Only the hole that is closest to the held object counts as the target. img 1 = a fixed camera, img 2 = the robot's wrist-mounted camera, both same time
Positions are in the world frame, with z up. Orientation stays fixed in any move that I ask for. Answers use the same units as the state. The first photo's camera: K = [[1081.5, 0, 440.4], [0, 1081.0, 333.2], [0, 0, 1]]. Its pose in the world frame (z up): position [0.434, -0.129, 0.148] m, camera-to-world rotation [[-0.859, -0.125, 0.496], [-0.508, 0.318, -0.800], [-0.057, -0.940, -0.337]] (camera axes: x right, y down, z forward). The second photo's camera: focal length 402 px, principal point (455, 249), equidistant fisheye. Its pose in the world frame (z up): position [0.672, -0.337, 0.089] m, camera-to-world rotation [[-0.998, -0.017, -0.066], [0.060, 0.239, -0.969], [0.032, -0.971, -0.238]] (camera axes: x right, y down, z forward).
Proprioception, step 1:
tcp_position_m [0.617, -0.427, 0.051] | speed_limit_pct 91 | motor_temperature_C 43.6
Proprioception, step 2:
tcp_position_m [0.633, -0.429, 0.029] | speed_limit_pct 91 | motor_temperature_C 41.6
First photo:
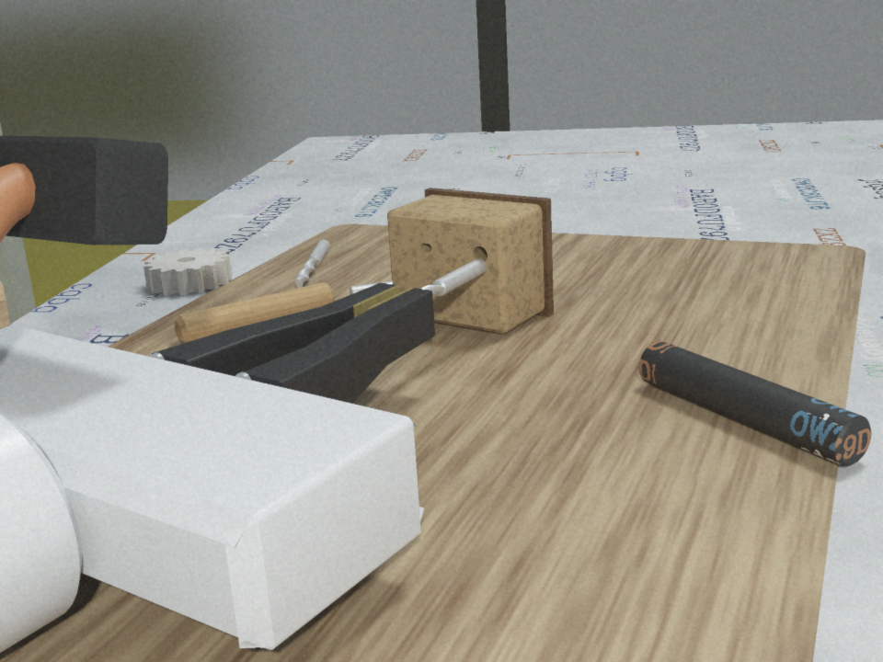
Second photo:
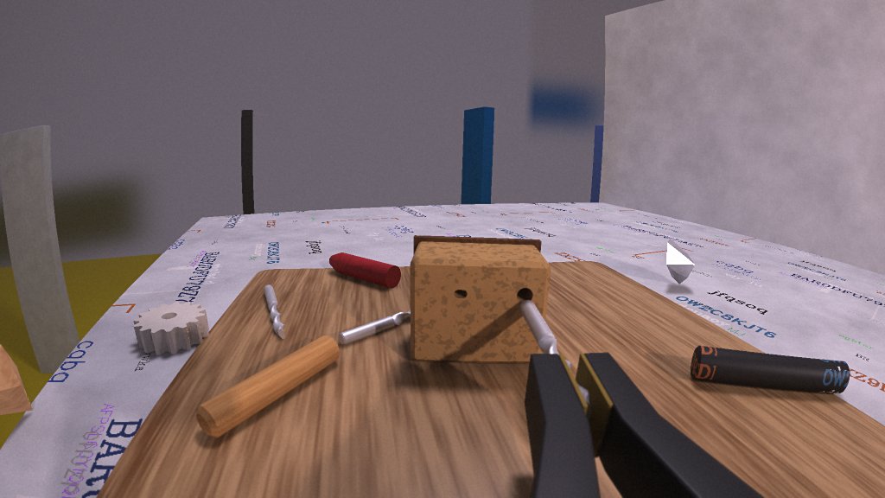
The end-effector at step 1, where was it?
[0.617, -0.427, 0.051]
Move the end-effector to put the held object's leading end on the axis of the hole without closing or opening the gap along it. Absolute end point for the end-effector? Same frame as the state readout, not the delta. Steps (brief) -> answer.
Now at [0.633, -0.429, 0.029]
Move by [0.001, 0.000, 0.004]
x: 0.633 + 0.001 = 0.634
y: -0.429 + 0.000 = -0.429
z: 0.029 + 0.004 = 0.033
So: [0.634, -0.429, 0.033]
